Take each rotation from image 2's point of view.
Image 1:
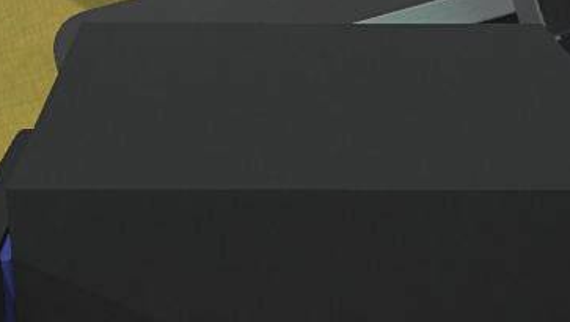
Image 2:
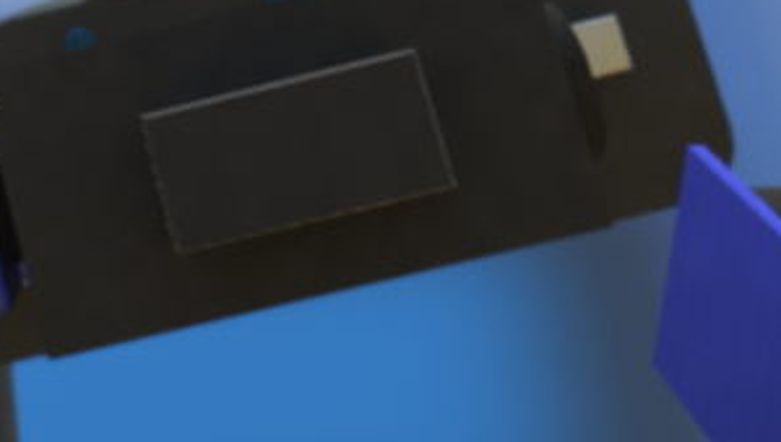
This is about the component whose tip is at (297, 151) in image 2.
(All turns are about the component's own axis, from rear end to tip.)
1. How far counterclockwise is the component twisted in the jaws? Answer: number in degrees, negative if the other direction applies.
0
